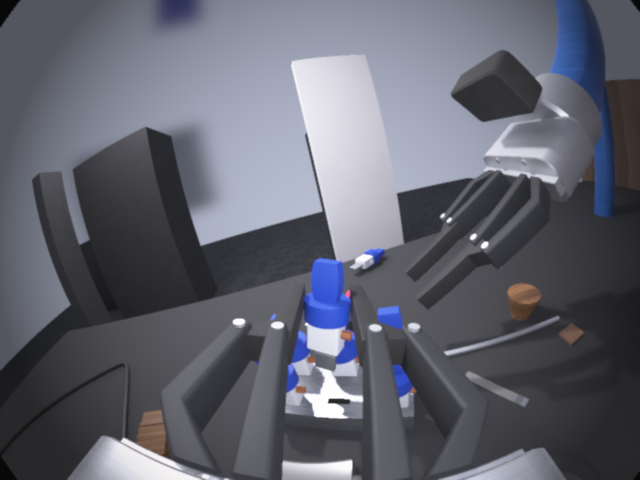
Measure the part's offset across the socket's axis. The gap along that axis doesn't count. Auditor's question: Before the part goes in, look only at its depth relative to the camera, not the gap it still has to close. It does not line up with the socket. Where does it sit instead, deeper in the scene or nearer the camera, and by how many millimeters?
Deeper in the scene, 10.3 mm

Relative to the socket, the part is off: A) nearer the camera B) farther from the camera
B

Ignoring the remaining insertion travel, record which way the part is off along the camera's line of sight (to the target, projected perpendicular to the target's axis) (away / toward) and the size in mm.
Away, 10.3 mm

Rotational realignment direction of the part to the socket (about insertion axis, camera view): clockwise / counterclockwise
counterclockwise

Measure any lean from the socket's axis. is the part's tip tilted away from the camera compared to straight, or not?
no

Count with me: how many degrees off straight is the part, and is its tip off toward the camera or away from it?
4.0 degrees, toward the camera.

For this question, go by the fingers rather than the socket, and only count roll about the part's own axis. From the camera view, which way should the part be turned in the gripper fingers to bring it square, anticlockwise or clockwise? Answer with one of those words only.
anticlockwise

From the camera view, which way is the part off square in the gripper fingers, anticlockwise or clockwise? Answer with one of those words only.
clockwise

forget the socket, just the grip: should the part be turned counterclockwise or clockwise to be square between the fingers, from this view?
counterclockwise

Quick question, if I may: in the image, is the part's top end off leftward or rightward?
It is off 15.0° rightward.

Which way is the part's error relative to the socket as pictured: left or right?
Left

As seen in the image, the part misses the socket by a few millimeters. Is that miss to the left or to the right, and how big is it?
To the left, 1.1 mm

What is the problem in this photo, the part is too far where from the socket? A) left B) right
A
